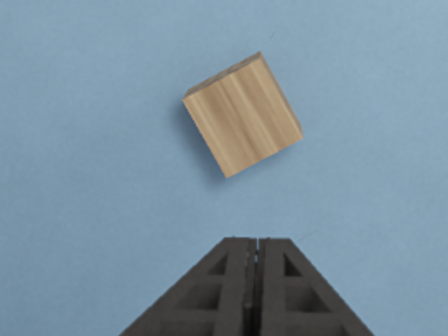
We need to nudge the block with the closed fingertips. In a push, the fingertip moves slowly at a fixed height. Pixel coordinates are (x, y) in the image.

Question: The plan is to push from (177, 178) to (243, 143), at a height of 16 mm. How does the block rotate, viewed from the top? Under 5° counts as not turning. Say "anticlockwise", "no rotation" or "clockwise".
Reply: anticlockwise
